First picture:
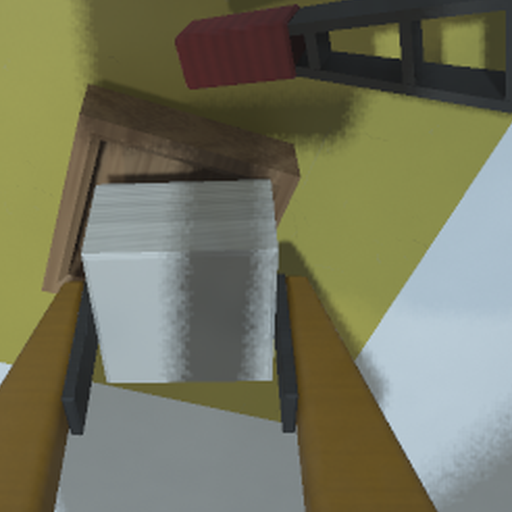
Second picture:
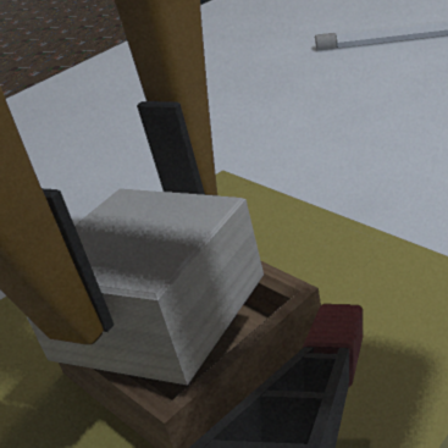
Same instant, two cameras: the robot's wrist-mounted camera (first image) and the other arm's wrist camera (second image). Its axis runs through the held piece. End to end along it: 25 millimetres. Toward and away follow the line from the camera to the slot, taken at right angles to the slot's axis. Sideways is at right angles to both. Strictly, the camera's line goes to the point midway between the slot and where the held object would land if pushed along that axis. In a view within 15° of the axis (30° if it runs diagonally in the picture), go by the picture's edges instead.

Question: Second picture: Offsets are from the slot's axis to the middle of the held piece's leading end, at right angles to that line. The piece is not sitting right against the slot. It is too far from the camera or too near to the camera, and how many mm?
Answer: Too near to the camera, by 3 mm.
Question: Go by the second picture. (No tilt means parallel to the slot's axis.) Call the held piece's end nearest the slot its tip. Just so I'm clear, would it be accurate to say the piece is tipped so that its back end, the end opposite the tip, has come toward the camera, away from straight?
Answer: No
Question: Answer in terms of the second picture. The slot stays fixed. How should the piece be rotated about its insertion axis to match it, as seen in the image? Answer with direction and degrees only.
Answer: clockwise 20 degrees
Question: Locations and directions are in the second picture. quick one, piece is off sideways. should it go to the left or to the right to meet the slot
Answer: to the right
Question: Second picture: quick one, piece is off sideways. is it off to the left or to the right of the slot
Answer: to the left
